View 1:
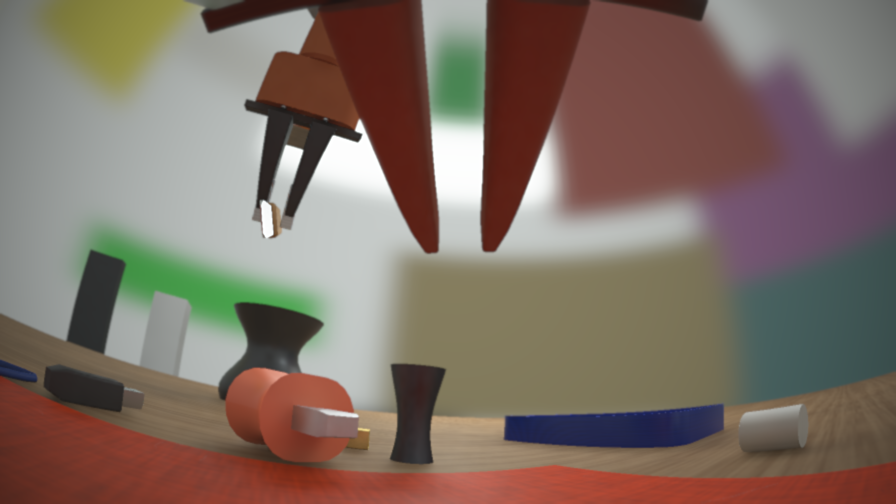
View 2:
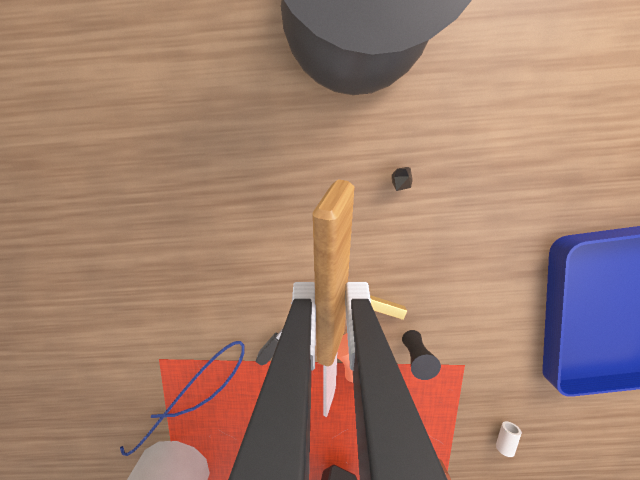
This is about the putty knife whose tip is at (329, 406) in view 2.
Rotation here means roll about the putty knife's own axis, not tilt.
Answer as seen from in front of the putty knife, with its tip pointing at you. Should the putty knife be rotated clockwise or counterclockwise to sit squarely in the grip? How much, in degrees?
Clockwise, 19.6°
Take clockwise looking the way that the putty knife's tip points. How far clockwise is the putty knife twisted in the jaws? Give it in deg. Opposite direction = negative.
19.6
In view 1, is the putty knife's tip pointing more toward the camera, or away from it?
Toward
